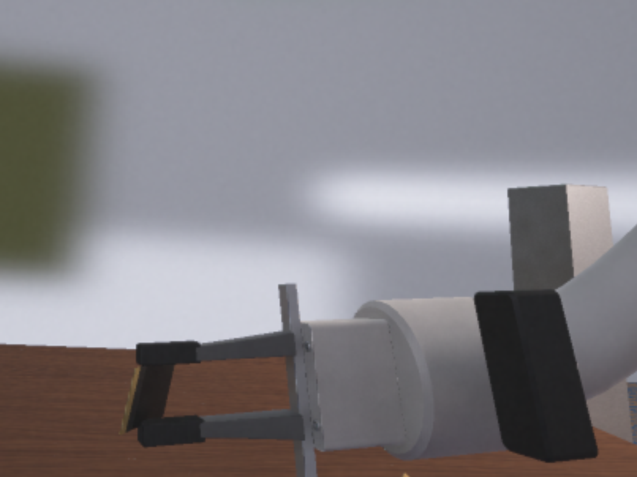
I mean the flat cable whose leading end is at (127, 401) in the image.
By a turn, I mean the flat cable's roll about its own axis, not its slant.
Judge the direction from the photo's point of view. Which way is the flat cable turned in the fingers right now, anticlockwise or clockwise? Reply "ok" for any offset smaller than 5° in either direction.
Clockwise
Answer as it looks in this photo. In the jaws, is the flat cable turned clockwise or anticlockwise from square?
Clockwise
